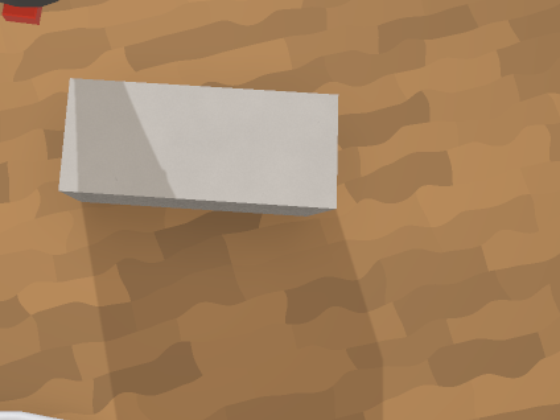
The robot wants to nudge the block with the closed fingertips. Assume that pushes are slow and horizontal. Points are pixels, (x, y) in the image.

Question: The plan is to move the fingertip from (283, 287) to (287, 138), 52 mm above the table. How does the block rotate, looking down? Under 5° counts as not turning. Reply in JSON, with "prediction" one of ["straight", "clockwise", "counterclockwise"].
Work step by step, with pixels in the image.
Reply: In the image, it goes mostly up.
The center of mass is at (198, 153). Projected to the push's height, it's at (199, 144).
The push's line passes right of the center of mass.
Pushing up, right of the center of mass, turns it counterclockwise.
Answer: {"prediction": "counterclockwise"}
